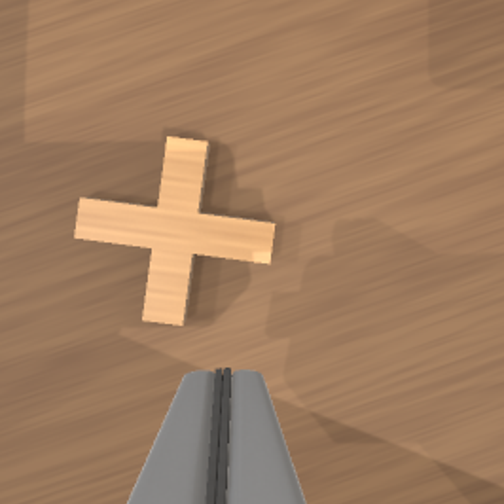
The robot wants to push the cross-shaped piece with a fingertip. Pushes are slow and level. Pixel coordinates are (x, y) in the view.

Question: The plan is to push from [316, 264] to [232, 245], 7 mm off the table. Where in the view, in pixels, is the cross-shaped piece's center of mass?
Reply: [176, 229]

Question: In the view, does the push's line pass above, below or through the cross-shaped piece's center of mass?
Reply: Through it

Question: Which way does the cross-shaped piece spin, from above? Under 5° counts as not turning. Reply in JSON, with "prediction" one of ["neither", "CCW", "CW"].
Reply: {"prediction": "neither"}
